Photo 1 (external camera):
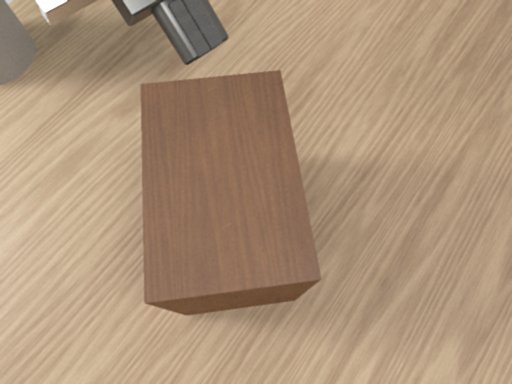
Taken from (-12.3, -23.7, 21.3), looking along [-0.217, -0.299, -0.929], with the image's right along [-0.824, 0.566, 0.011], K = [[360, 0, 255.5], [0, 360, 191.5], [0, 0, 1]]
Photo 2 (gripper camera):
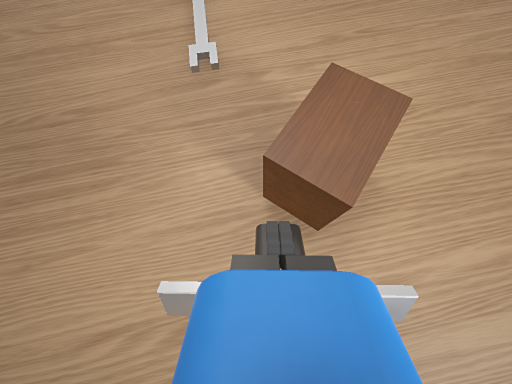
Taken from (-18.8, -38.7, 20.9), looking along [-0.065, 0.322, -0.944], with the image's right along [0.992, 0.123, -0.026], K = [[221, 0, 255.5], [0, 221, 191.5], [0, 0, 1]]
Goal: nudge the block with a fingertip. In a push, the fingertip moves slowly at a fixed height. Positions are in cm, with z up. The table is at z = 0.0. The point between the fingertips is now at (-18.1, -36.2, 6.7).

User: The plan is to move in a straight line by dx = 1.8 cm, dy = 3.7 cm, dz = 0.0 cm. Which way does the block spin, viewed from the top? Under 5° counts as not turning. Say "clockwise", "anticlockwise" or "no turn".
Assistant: no turn
